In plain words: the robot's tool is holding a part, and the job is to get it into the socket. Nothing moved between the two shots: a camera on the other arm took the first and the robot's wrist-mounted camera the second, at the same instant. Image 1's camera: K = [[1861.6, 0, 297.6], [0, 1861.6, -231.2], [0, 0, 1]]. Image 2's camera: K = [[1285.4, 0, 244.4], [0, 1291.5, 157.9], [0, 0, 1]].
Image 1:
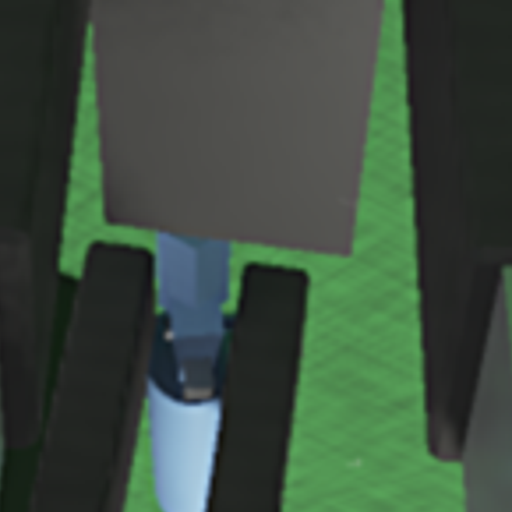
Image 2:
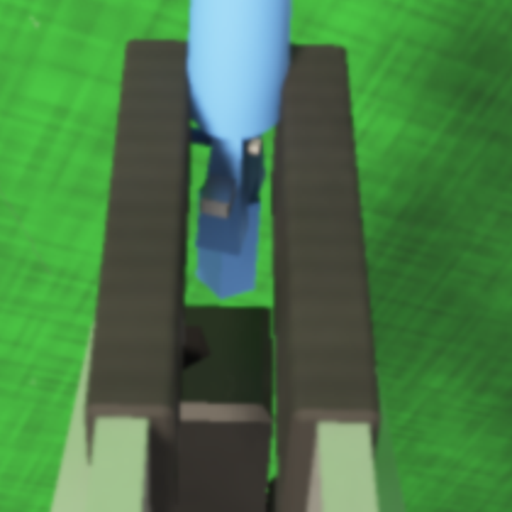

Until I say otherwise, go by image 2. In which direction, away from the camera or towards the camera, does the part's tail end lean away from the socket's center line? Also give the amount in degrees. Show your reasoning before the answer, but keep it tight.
If it were straight, the part would be seen about 40° from end-on
It's seen about 40° from end-on
Its tail end leans 40 - 40 = 0°
So: 0°
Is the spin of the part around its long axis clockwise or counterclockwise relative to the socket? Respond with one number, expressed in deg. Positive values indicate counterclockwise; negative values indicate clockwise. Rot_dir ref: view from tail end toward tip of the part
-14
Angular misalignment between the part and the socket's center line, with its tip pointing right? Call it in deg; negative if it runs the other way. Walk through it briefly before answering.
Tip at (227, 276)
30 mm back along its center line: (239, 44)
If it were straight, that would be at (238, 44)
The difference has a component of 1.0 px right
At about 11.93 px/mm, that's 1.0 / 11.93 = 0.1 mm
Its tail end leans asin(0.1 / 30) = 0° that way
So: 0
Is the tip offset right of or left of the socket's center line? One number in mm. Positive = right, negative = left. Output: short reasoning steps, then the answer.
Tip at (227, 276), socket at (180, 345)
Gap along the axis ≈ 11.2 mm
Pushed straight in, it lands at (224, 345)
Its miss has a component of 43.9 px right
Scale that way ≈ 9.42 px/mm
Offset = 43.9 / 9.42 = 4.7 mm
So: 4.7
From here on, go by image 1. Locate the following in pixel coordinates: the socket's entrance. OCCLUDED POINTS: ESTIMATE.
(254, 151)
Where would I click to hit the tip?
(193, 216)
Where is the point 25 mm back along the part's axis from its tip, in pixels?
(192, 357)
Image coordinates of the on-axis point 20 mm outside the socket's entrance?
(248, 279)
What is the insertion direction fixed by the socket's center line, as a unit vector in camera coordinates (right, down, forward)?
[0.04, -0.68, -0.73]
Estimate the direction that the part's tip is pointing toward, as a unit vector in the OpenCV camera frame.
[0.05, -0.68, -0.73]
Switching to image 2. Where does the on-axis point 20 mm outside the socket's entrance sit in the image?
(181, 217)
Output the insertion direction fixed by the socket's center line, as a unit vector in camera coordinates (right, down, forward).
[-0.04, 0.71, 0.70]
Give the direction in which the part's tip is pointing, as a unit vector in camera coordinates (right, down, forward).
[-0.04, 0.71, 0.70]
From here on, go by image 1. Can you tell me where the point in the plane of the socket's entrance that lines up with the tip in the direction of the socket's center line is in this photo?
(193, 141)
